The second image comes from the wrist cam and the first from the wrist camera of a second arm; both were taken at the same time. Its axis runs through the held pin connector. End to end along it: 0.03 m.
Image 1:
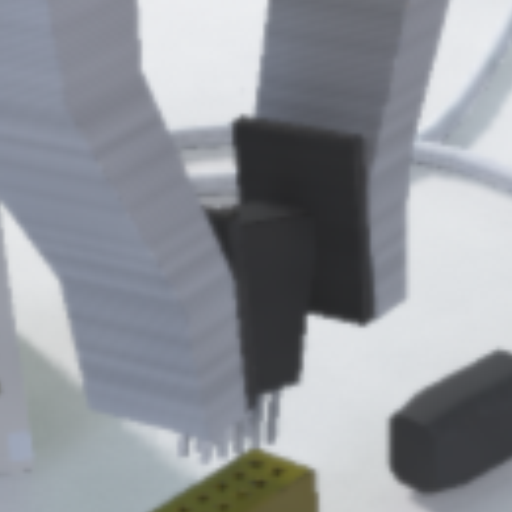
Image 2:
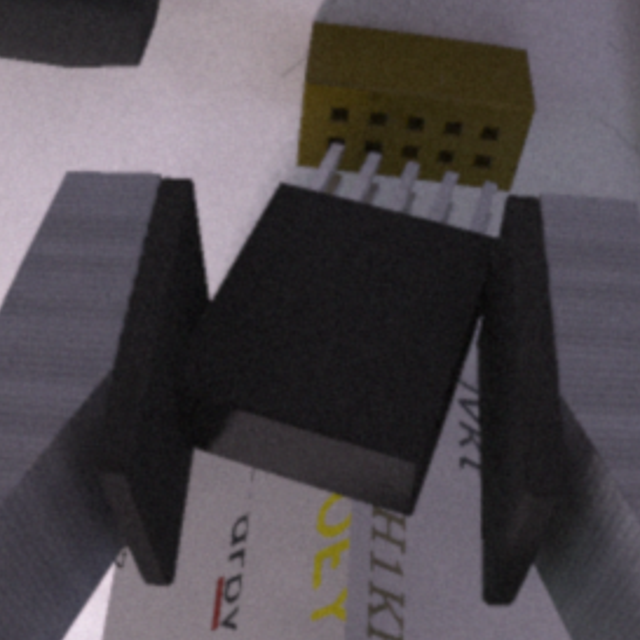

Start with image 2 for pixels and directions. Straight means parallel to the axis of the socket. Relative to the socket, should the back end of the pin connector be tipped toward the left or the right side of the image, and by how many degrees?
Toward the right side, 16 degrees
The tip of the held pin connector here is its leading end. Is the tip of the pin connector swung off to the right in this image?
Yes.
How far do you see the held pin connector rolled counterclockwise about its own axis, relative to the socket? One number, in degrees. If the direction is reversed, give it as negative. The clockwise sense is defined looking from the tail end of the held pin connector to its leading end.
5
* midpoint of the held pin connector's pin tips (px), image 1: (227, 449)
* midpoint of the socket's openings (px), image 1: (231, 490)
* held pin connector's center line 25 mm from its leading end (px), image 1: (245, 252)
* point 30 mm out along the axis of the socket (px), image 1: (214, 274)
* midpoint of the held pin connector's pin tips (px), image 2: (412, 181)
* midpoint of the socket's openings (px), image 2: (412, 139)
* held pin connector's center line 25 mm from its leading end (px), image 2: (314, 399)
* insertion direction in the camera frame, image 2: [0.05, -0.79, 0.61]
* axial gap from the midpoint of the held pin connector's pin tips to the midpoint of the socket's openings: 5.9 mm
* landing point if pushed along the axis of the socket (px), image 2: (412, 140)
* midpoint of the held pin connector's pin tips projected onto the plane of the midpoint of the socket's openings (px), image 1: (230, 489)
